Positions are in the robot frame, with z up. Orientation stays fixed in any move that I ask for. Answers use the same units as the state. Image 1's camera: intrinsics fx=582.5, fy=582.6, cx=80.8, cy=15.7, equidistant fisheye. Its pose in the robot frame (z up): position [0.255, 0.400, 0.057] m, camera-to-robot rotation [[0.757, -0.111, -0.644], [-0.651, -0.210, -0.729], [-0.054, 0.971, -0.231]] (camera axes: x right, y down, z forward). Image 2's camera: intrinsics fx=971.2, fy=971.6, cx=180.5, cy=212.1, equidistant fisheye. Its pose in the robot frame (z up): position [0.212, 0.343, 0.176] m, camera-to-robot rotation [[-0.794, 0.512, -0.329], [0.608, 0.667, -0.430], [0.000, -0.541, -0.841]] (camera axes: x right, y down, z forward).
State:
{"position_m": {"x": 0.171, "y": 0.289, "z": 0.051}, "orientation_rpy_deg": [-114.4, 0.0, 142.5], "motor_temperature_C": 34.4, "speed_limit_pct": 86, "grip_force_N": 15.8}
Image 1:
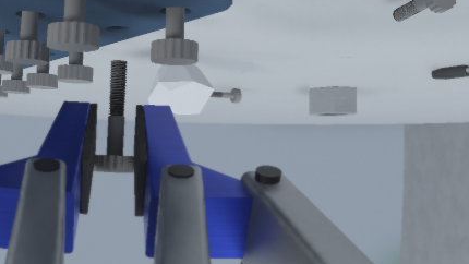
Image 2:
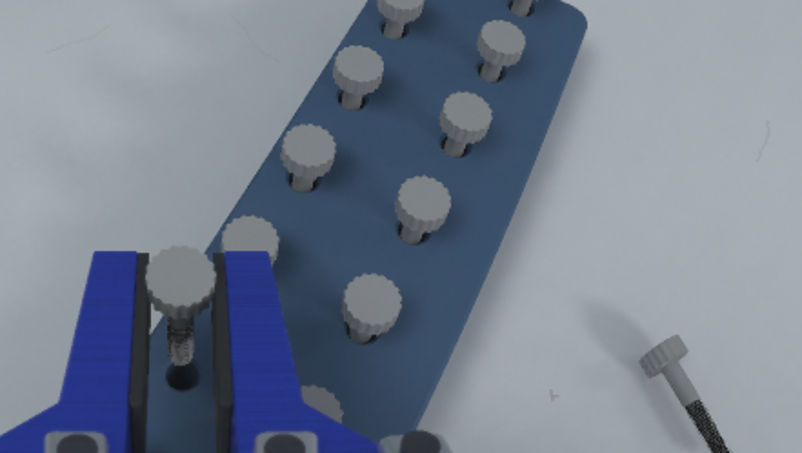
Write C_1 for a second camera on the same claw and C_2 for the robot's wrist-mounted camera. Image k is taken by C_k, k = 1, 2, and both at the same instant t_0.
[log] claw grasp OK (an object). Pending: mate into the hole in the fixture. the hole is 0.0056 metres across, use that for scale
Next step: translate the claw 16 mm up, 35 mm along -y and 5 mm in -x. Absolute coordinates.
{"x": 0.166, "y": 0.254, "z": 0.067}
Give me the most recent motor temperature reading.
34.4 C
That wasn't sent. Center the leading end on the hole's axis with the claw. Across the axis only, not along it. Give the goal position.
{"x": 0.171, "y": 0.289, "z": 0.051}
